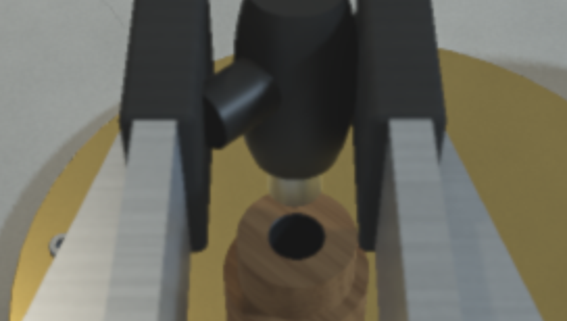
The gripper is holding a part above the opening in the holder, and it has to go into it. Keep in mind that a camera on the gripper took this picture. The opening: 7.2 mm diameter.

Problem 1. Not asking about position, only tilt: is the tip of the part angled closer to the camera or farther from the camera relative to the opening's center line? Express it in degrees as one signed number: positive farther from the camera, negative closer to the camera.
-7

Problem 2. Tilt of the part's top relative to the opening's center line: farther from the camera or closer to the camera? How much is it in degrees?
7 degrees farther

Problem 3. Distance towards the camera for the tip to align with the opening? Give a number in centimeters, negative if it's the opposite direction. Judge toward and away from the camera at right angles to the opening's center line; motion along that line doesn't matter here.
0.13

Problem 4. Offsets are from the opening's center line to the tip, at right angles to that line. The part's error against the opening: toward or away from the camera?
Away
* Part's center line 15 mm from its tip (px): [295, 98]
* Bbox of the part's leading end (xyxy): [268, 170, 321, 207]
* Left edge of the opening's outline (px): [269, 235]
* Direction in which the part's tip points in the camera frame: [-0.01, 0.76, 0.65]
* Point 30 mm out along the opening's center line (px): [298, 78]
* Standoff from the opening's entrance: 0.84 cm
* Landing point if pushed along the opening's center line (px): [294, 228]
